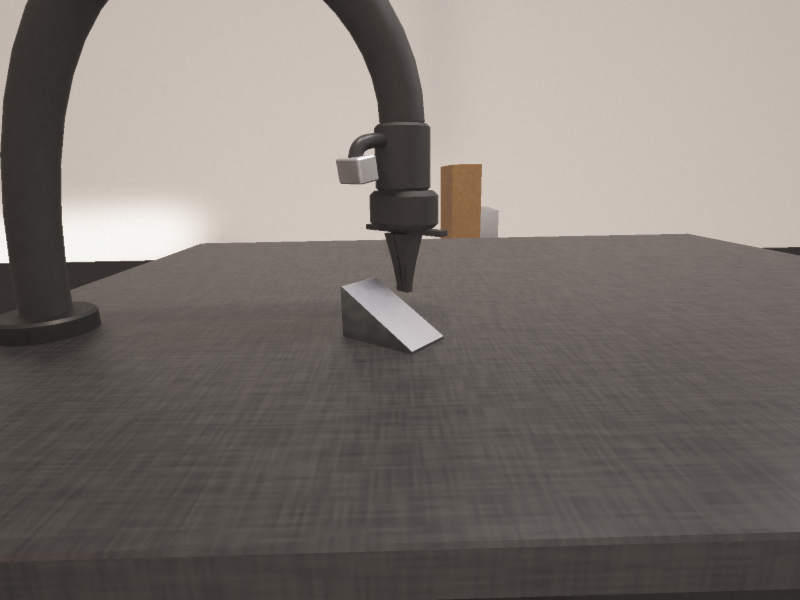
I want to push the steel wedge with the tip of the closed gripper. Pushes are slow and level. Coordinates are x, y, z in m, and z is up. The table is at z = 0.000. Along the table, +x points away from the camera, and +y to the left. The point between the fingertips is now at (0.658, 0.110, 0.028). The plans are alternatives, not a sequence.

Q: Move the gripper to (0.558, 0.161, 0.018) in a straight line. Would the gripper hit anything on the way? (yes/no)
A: yes

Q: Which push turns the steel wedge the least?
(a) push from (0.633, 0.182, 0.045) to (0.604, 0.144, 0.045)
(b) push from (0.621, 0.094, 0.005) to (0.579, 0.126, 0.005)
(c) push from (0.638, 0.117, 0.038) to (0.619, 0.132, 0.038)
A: (a)

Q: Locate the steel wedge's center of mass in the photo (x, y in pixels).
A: (382, 318)
